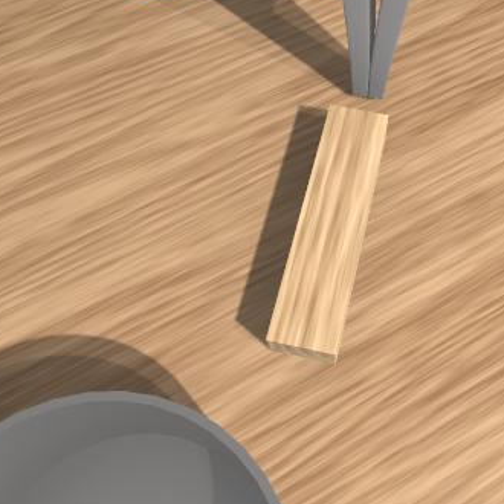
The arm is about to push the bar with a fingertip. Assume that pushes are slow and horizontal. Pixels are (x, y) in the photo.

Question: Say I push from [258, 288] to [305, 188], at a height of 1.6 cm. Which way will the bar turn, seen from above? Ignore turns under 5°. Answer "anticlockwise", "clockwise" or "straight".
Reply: straight
